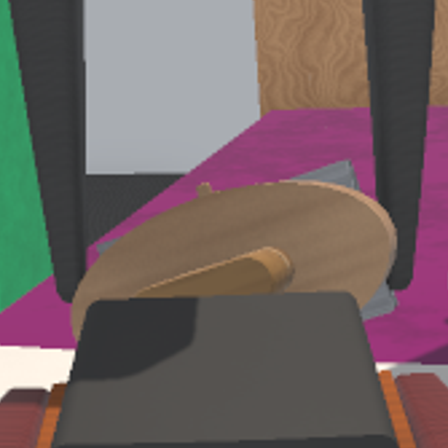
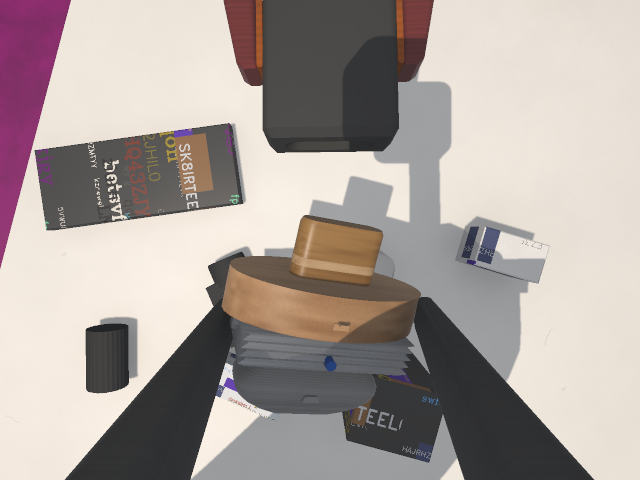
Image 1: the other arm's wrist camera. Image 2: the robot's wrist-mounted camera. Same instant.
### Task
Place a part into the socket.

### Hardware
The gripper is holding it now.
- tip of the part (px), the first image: (199, 297)
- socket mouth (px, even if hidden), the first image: (223, 358)
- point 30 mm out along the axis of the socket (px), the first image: (222, 278)
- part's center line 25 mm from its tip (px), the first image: (236, 279)
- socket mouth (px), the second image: (330, 145)
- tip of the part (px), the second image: (343, 223)
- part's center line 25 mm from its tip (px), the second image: (323, 305)
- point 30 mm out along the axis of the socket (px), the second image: (331, 251)
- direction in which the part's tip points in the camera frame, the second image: [0.22, -0.95, -0.20]
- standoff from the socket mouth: 22.3 mm
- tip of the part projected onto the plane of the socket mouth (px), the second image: (342, 145)
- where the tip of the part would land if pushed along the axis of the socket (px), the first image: (197, 359)
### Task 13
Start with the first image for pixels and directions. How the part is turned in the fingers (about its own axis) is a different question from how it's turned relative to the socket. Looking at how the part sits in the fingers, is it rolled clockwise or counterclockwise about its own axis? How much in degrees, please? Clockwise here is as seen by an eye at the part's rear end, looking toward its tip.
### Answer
16.8° clockwise
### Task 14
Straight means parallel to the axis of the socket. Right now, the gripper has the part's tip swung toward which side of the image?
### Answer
Left
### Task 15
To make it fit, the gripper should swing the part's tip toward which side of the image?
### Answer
Right
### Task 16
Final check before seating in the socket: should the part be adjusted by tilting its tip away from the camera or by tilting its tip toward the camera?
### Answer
It should be adjusted by tilting its tip 15.2° away from the camera.
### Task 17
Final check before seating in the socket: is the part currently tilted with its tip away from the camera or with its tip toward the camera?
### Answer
It is tilted with its tip 15.2° toward the camera.
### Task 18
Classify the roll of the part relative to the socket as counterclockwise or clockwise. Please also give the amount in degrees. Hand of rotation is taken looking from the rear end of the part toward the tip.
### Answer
18.7° clockwise
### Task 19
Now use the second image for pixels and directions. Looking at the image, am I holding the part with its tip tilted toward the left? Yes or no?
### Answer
No
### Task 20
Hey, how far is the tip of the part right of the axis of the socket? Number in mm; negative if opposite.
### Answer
+3.6
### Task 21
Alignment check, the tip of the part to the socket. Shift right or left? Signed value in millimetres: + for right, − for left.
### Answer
-3.6
